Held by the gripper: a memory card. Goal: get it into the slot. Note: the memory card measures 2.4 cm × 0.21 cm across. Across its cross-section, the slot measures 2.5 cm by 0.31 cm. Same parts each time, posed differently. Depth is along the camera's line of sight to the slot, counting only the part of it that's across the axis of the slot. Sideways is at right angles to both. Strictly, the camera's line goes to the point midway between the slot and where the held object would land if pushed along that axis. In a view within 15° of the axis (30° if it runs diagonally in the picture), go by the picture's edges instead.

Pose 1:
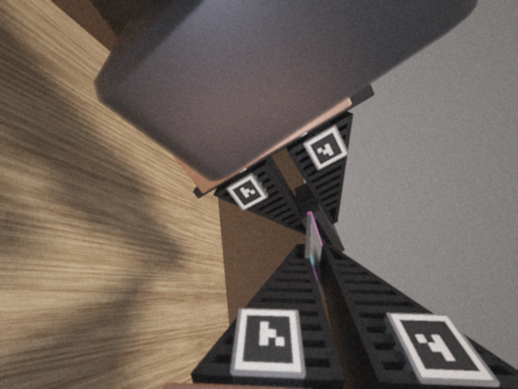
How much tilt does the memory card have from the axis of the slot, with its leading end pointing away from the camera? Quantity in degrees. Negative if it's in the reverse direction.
0
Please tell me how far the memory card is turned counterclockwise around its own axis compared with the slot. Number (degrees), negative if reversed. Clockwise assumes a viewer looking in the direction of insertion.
-11
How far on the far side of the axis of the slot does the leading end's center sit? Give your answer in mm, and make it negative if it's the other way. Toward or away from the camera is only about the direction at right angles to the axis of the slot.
-12
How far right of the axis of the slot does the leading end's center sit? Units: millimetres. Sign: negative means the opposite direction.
-3
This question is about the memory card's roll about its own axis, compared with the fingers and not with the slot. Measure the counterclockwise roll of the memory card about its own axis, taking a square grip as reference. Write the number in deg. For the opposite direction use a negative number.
+21
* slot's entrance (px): [323, 235]
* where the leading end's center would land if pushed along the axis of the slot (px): [312, 221]
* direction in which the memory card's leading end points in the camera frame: [0.21, -0.52, 0.83]
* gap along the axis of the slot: 7 mm

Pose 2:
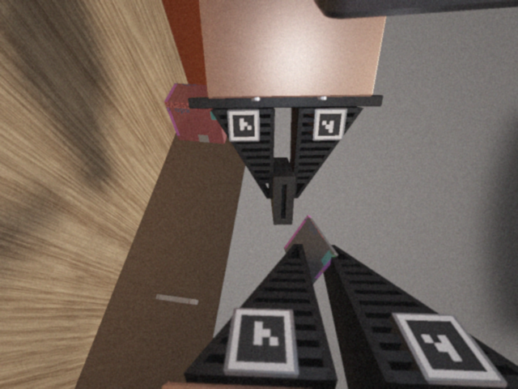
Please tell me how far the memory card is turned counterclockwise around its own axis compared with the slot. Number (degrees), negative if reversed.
-32
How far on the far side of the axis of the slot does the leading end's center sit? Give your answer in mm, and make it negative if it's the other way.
+7
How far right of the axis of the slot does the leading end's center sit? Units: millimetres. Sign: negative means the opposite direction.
+3
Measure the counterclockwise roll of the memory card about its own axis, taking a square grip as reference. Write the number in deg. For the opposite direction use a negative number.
-31
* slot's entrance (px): [283, 202]
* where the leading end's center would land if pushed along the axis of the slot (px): [290, 209]
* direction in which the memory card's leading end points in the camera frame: [-0.16, -0.43, 0.89]
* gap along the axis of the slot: 24 mm

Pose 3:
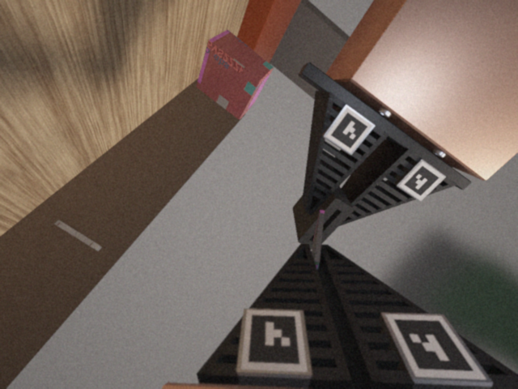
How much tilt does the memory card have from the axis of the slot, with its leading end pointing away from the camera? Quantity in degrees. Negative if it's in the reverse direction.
-5
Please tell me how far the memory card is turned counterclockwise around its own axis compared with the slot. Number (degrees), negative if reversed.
+29
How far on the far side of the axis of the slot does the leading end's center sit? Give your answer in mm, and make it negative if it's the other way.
-4
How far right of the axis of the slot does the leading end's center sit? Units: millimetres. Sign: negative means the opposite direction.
-3
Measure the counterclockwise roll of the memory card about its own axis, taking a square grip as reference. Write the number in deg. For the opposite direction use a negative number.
-2
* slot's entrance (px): [324, 226]
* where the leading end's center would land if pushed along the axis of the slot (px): [317, 222]
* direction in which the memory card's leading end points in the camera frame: [0.28, -0.60, 0.75]
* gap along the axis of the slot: 4 mm

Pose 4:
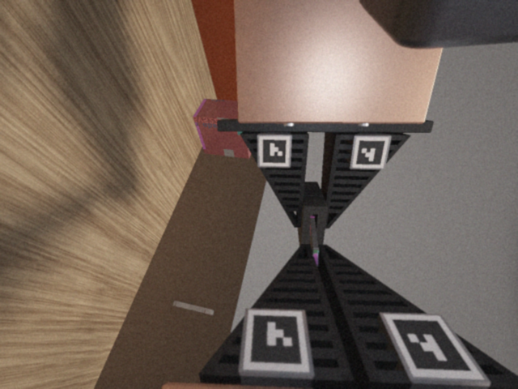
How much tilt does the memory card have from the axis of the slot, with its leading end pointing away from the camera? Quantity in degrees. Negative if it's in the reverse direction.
+6
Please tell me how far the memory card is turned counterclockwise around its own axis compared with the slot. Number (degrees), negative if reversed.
+3
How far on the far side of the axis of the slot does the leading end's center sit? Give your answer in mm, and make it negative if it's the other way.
-2
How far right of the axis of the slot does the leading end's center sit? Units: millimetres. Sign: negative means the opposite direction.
-1
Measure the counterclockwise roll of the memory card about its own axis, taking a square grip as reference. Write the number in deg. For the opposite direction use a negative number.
+3
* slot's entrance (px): [313, 233]
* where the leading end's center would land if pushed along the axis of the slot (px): [310, 230]
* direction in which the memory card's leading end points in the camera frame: [0.17, -0.33, 0.93]
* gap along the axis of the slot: 5 mm
